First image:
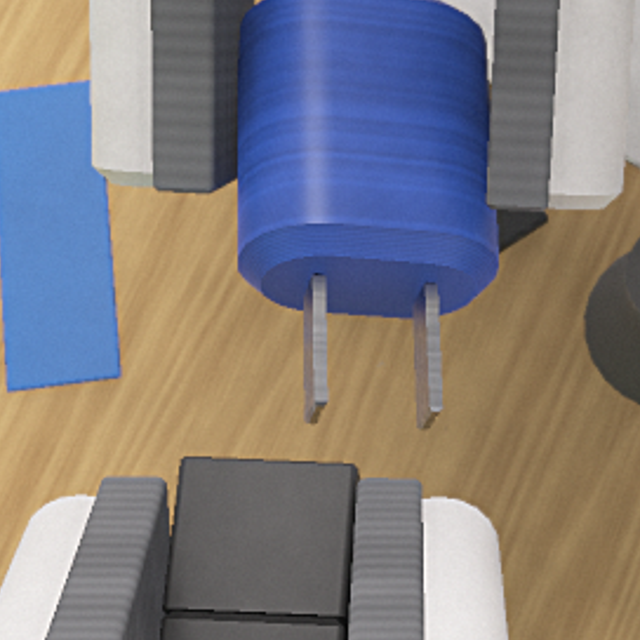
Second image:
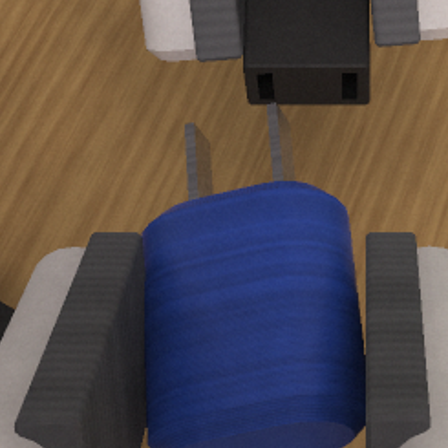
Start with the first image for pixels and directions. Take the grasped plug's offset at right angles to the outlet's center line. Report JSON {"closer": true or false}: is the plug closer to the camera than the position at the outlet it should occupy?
{"closer": true}
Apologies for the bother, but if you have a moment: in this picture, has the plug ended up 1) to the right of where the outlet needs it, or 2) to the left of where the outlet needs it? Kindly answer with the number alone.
1
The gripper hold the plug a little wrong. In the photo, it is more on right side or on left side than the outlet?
Right side
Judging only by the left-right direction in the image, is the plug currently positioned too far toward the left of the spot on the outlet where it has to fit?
No
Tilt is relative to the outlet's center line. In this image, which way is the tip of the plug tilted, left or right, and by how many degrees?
Right, 6 degrees
